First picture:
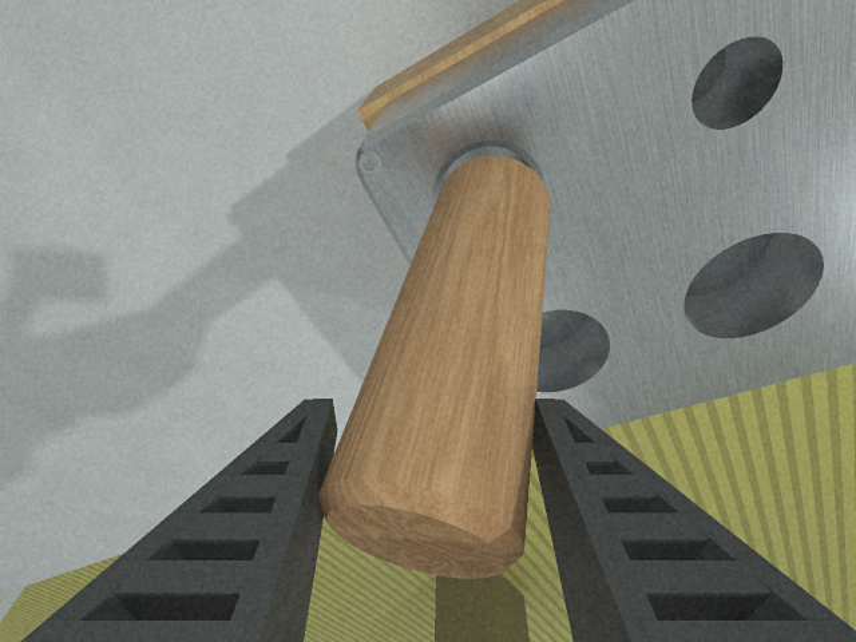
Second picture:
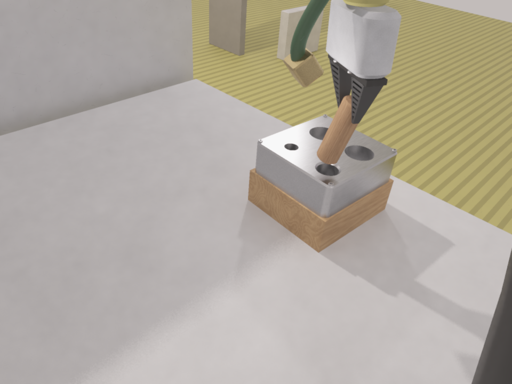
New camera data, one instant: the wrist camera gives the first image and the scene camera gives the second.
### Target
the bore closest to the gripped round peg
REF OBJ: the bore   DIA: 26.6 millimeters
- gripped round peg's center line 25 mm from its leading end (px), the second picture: x=335, y=141
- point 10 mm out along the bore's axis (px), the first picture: x=490, y=214
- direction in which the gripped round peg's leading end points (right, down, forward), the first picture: [0.23, -0.72, 0.65]
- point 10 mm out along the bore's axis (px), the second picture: x=329, y=161
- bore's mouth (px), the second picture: x=328, y=168
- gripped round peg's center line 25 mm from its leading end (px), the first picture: x=478, y=271
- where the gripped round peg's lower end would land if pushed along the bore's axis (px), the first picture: x=488, y=183
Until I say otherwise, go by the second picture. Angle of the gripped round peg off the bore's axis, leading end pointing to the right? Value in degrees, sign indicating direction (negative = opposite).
-14
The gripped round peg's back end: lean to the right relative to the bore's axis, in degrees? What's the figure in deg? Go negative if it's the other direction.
14
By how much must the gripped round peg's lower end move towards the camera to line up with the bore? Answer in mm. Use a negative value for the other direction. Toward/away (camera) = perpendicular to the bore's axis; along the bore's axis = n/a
-2.1
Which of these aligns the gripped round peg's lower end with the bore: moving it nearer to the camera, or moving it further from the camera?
further
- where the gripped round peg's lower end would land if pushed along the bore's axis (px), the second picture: x=324, y=168
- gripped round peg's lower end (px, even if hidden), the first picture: x=493, y=205
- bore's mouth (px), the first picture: x=487, y=200
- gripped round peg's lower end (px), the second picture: x=326, y=157
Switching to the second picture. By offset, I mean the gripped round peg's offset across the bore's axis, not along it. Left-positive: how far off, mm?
3.9 mm
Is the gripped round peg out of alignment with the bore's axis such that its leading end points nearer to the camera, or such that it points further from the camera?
further
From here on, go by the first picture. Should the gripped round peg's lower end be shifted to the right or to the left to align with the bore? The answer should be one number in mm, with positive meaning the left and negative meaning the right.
1.2
